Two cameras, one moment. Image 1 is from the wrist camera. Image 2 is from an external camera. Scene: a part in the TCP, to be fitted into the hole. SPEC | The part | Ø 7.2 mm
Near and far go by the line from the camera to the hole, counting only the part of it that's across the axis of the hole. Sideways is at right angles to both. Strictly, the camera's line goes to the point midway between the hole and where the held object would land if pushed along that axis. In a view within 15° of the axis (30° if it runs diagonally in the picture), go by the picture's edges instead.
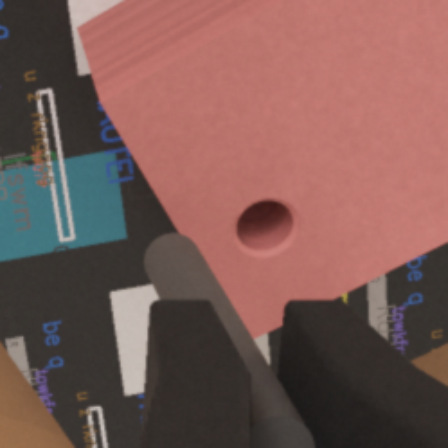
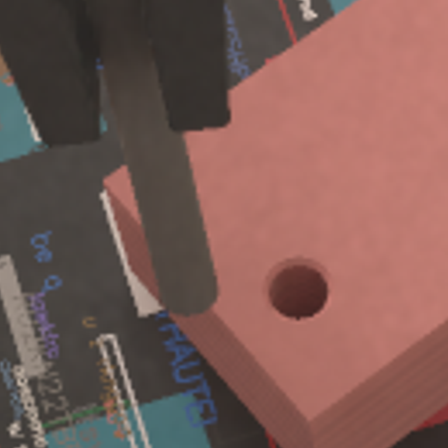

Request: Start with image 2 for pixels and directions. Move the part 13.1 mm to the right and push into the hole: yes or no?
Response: No. Tilt the part's tail end 12° toward the viewer, pivoting on its leading end. Then make that move, and slide it straight in.
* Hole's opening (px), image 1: (265, 228)
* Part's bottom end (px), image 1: (172, 260)
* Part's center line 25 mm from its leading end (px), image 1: (208, 327)
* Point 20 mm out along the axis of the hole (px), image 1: (301, 307)
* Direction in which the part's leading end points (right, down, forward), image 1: [0.00, -0.36, 0.93]
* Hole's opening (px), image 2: (298, 289)
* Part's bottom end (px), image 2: (189, 292)
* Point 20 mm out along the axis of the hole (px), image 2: (284, 214)
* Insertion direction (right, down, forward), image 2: [-0.02, 0.27, 0.96]
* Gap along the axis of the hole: 5.5 mm
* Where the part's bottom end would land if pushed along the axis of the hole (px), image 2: (194, 312)
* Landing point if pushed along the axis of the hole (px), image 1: (165, 239)

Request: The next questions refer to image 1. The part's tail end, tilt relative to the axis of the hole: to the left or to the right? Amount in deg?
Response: 4° right
